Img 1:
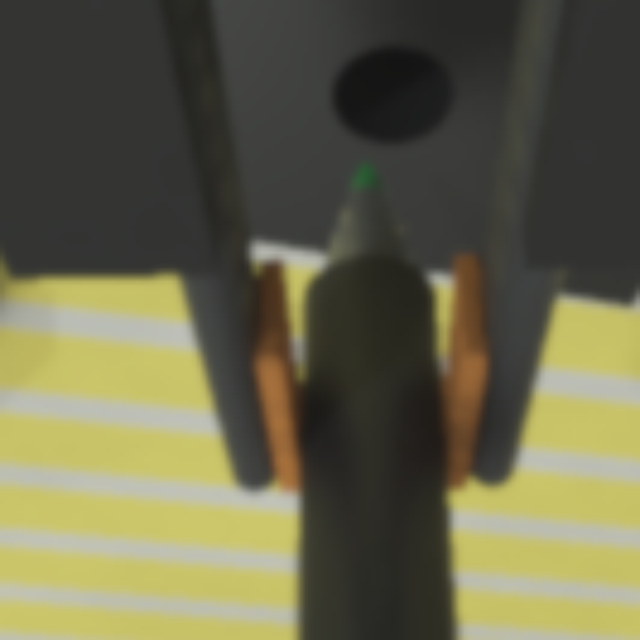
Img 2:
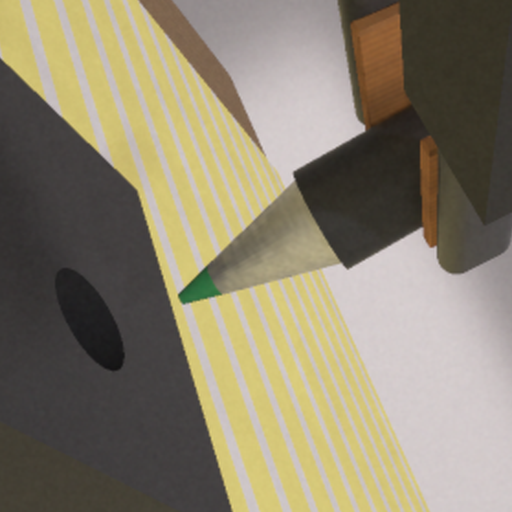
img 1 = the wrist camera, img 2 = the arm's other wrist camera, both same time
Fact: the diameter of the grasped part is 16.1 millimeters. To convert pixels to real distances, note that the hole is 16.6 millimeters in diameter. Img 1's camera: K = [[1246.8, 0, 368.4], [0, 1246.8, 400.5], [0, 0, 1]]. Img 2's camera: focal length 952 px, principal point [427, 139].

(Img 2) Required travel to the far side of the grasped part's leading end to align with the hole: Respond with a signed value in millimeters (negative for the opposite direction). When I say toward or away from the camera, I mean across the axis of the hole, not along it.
0.1

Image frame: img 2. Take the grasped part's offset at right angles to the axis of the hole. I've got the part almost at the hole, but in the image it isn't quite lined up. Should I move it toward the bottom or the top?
top
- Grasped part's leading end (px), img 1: [366, 167]
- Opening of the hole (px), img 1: [392, 96]
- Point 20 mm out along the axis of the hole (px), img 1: [396, 200]
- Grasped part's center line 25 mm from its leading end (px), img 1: [370, 315]
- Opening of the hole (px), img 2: [90, 318]
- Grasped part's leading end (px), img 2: [180, 299]
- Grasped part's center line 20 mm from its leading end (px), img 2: [303, 229]
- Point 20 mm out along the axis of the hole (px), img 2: [214, 249]
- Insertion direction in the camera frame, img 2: [-0.87, 0.49, -0.02]
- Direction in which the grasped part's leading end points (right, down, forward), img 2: [-0.87, 0.49, -0.05]
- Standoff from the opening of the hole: 12.4 mm
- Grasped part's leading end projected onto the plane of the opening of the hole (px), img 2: [104, 343]
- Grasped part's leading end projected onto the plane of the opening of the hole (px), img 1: [365, 105]

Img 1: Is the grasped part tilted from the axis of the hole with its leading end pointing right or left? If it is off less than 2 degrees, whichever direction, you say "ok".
ok

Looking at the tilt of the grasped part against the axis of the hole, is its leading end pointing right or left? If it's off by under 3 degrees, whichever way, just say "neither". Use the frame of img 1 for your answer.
neither
